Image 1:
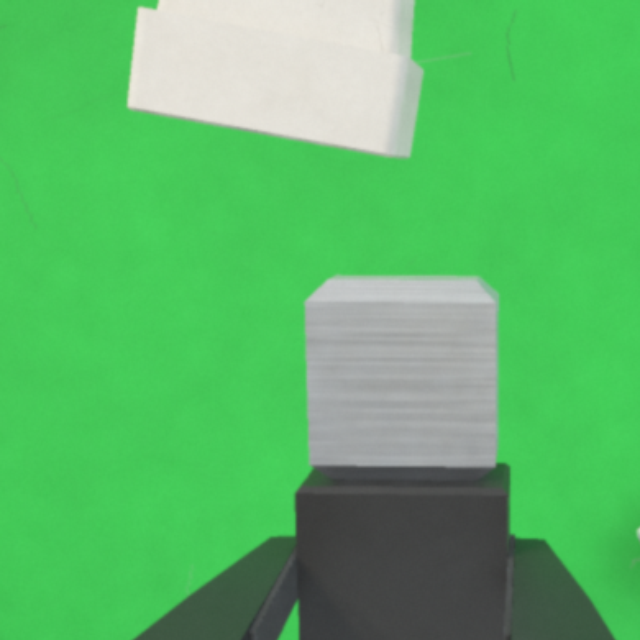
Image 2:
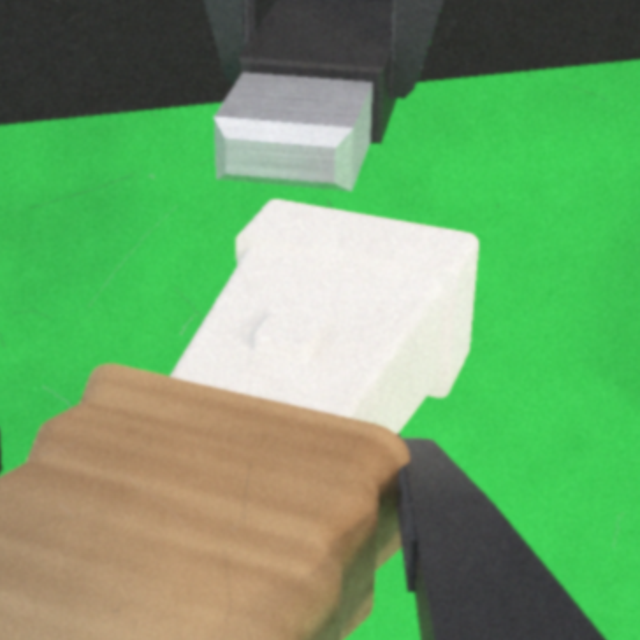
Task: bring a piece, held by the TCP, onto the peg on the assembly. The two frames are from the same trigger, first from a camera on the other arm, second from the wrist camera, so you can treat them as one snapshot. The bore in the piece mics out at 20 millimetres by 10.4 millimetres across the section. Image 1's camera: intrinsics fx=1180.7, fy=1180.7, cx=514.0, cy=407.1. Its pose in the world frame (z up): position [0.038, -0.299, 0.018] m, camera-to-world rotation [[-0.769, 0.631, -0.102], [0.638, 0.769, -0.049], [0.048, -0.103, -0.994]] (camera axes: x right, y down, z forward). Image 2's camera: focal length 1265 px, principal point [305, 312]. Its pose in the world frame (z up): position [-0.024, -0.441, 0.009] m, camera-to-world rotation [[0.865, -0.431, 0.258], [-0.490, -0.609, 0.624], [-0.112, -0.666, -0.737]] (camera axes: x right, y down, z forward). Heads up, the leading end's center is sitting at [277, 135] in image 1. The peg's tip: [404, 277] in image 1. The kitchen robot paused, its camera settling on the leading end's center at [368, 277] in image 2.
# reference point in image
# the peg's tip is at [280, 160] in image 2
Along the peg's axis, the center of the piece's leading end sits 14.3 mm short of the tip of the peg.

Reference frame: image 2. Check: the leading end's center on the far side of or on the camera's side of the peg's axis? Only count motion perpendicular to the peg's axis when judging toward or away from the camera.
Far side

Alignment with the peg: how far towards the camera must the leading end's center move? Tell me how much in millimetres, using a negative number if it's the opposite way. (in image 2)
3
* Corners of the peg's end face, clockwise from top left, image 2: [225, 137], [335, 147], [334, 183], [226, 173]

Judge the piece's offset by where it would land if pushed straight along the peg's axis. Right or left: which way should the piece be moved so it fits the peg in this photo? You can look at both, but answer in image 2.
left

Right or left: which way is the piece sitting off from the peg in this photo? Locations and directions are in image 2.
right

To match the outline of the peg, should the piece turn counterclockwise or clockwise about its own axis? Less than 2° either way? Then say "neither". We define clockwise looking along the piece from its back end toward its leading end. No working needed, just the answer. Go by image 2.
neither
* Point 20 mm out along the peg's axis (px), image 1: [402, 75]
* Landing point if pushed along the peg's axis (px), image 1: [281, 270]
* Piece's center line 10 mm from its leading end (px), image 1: [290, 39]
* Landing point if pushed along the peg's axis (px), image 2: [384, 225]
